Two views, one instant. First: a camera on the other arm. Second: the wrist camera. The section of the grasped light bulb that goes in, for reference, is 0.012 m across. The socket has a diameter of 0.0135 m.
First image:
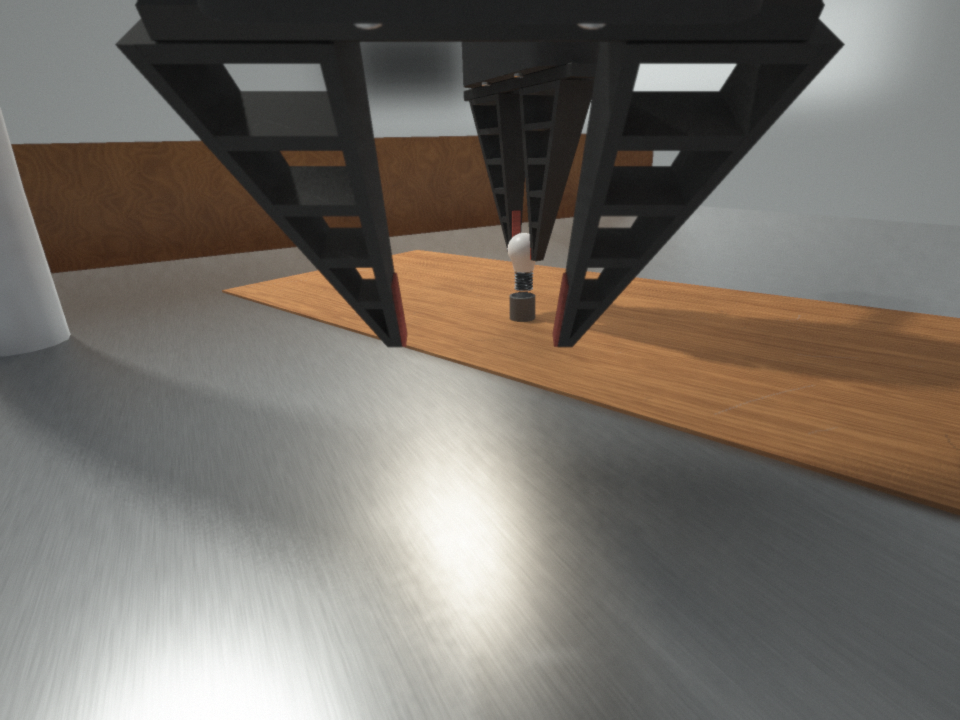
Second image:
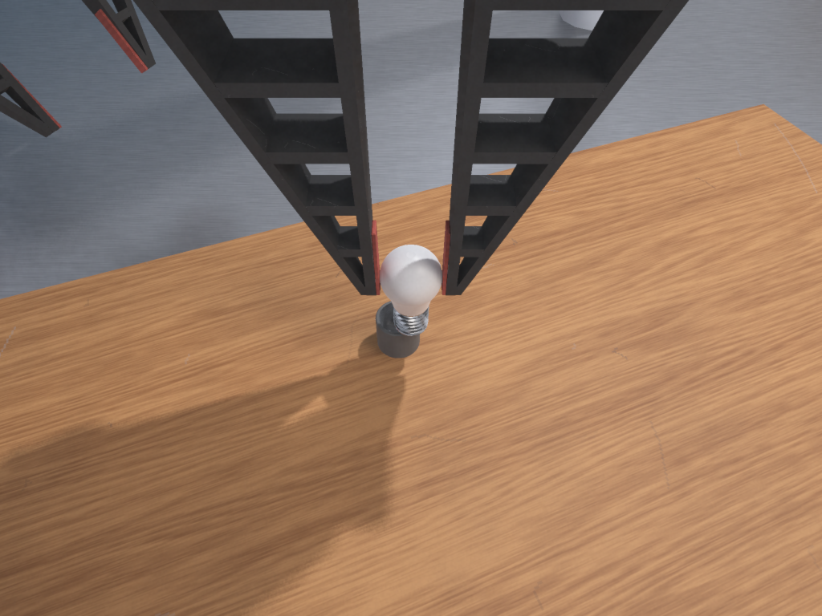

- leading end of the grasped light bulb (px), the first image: [523, 289]
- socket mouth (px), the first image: [522, 295]
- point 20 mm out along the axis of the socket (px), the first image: [522, 262]
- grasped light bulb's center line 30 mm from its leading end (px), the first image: [523, 240]
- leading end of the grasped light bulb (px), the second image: [410, 322]
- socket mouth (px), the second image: [397, 316]
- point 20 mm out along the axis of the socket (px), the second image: [396, 280]
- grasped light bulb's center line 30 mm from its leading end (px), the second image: [410, 264]
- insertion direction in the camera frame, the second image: [0.00, 0.61, 0.80]
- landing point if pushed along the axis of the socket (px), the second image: [410, 326]
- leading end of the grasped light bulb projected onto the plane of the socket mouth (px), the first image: [523, 292]

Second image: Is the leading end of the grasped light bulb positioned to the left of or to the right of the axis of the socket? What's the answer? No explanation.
right

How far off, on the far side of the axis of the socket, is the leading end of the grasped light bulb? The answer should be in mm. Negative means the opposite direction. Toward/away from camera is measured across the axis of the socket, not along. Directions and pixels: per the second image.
-4

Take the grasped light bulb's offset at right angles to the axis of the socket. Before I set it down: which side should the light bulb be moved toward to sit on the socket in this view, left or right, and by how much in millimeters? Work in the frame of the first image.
Left, 1 millimeter

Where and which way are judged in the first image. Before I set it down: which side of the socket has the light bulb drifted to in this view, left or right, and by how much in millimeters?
Right, 1 millimeter
